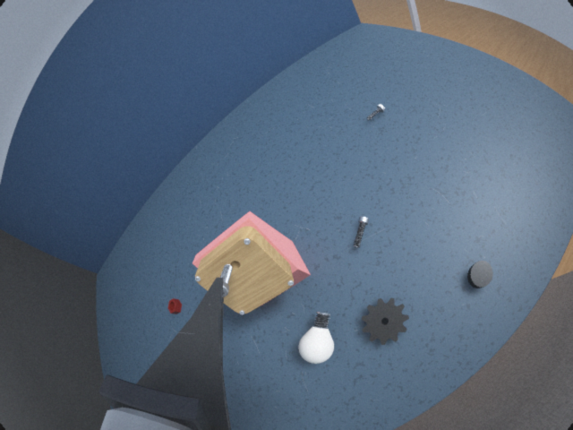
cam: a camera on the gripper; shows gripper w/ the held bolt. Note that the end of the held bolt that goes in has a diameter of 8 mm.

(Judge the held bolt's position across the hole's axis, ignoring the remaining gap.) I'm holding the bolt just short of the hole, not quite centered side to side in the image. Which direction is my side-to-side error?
Leftward.
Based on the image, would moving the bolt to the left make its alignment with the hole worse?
Yes
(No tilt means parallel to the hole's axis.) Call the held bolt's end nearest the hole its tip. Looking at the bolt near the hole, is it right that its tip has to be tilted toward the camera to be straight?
Yes
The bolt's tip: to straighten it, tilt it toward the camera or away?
Toward, by 6.3°.
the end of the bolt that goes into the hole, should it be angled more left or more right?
left
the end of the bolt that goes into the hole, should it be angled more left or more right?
left
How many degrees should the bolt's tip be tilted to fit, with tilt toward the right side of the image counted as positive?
-4.5°
